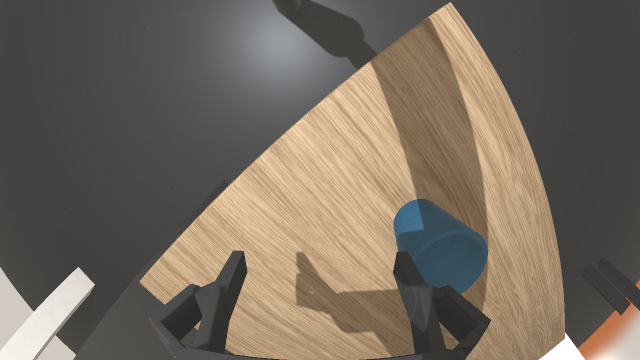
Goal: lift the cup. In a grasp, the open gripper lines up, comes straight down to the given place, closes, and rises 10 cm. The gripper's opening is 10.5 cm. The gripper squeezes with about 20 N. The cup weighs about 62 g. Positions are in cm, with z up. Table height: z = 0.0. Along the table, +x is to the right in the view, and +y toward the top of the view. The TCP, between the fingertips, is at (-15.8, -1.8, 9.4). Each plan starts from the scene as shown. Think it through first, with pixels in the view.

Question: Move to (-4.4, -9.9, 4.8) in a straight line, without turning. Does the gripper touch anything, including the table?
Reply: Path of the gripper's tip: (320, 264) to (427, 292)
Height above the table: 9.4 cm to 4.8 cm
After 7.6 cm, a finger hits the cup at (446, 284).
Answer: Yes

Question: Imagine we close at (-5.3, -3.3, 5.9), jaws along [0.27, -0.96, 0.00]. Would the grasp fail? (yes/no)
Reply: Open fingertips: (434, 196) and (439, 288)
Their height above the table: 5.9 cm
Way in: clear.
The fingers overlap it by 2.6 cm from their tips.
Width at the pads: 7.7 cm
Once gripped, the pads press on it head-on.
Weight: about 62 g
Center of mass: (430, 241), 0.2 cm horizontally from the middle of where it's gripped
The pads can hold that.
Answer: no

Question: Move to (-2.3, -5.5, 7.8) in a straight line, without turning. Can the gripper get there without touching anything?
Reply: Path of the gripper's tip: (320, 264) to (468, 276)
Height above the table: 9.4 cm to 7.8 cm
After 8.2 cm, a finger hits the cup at (476, 275).
Answer: No.

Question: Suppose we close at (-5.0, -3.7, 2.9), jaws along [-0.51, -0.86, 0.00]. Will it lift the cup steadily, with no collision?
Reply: Open fingertips: (397, 271) and (461, 192)
Their height above the table: 2.9 cm
Way in: clear.
The fingers overlap it by 5.6 cm from their tips.
Width at the pads: 7.8 cm
Once gripped, the pads press on it head-on.
Weight: about 62 g
Center of mass: (430, 241), 0.2 cm horizontally from the middle of where it's gripped
The pads can hold that.
Answer: Yes.

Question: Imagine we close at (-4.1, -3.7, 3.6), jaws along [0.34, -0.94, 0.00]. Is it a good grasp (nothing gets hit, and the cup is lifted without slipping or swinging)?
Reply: Open fingertips: (431, 191) and (443, 274)
Their height above the table: 3.6 cm
Way in: clear.
The fingers overlap it by 4.9 cm from their tips.
Width at the pads: 7.3 cm
Once gripped, the pads press on it about 10° from head-on.
Weight: about 62 g
Center of mass: (430, 241), 1.2 cm horizontally from the middle of where it's gripped
The pads can hold that.
Answer: Yes

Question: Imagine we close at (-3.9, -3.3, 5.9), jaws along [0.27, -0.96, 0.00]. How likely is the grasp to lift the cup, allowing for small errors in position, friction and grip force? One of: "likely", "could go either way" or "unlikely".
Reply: Open fingertips: (449, 196) and (451, 286)
Their height above the table: 5.9 cm
Way in: clear.
The fingers overlap it by 2.6 cm from their tips.
Width at the pads: 7.6 cm
Once gripped, the pads press on it about 10° from head-on.
Weight: about 62 g
Center of mass: (430, 241), 1.5 cm horizontally from the middle of where it's gripped
The pads can hold that.
Answer: likely

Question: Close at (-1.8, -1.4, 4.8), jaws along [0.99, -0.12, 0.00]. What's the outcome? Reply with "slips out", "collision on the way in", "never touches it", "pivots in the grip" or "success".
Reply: Open fingertips: (421, 217) and (508, 223)
Their height above the table: 4.8 cm
Way in: a finger hits the cup at (439, 235).
Answer: collision on the way in
